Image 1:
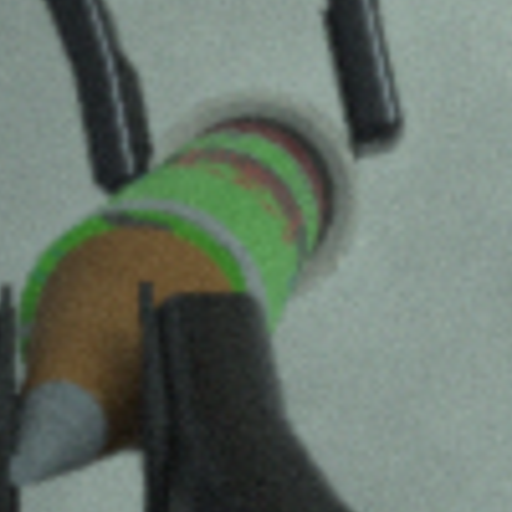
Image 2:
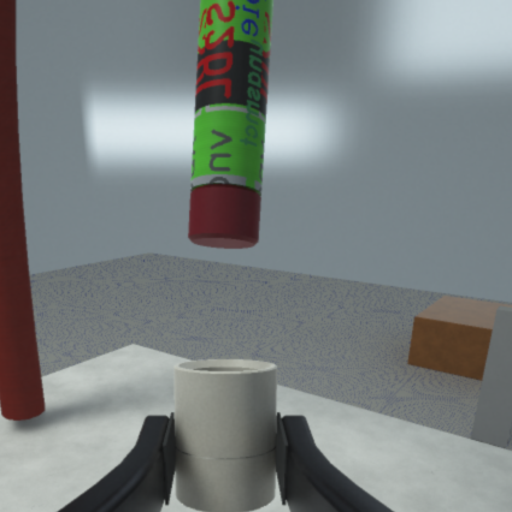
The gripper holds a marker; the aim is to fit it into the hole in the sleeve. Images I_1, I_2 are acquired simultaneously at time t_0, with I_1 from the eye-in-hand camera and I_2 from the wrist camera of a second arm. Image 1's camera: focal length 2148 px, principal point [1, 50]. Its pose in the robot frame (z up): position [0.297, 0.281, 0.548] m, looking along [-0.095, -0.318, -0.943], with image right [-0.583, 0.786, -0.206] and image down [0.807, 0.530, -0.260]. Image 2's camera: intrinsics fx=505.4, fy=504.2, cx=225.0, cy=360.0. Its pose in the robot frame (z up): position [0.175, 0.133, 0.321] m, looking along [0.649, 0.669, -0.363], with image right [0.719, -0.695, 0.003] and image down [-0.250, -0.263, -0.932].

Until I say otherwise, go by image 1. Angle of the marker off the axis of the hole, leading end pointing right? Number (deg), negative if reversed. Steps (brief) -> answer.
Leading end at [242, 203]
50 mm back along its center line: [193, 263]
If it were straight, that would be at [218, 231]
The difference has a component of 24.9 px left
At about 10.69 px/mm, that's 24.9 / 10.69 = 2.3 mm
Its rear end leans asin(2.3 / 50) = 3° that way, so its leading end points right
Final answer: 3
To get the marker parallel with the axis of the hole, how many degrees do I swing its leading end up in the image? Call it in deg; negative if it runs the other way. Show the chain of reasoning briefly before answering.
Leading end at [242, 203]
50 mm back along its center line: [193, 263]
If it were straight, that would be at [218, 231]
The difference has a component of 32.0 px down in the image
At about 10.68 px/mm, that's 32.0 / 10.68 = 3.0 mm
Its rear end leans asin(3.0 / 50) = 3° that way, so its leading end points up in the image
Final answer: -3
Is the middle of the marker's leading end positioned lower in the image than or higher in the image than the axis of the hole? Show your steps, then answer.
Leading end at [242, 203], hole at [251, 199]
Gap along the axis ≈ 33.0 mm
Pushed straight in, it lands at [254, 189]
Its miss has a component of 9.4 px up in the image
Scale that way ≈ 7.59 px/mm
Offset = 9.4 / 7.59 = 1.2 mm
Final answer: higher
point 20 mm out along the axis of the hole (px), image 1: [244, 207]
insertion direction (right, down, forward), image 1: [0.16, 0.02, 0.99]
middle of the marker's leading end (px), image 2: [223, 243]
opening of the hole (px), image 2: [225, 364]
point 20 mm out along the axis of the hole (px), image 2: [225, 292]
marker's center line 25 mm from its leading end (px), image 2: [228, 148]
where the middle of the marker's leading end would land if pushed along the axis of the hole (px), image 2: [223, 365]
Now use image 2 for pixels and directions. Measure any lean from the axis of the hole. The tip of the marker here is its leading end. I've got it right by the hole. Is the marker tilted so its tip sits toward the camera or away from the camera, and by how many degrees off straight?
Tip toward the camera, 3°
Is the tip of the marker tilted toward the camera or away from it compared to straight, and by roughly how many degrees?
Toward the camera, 3°
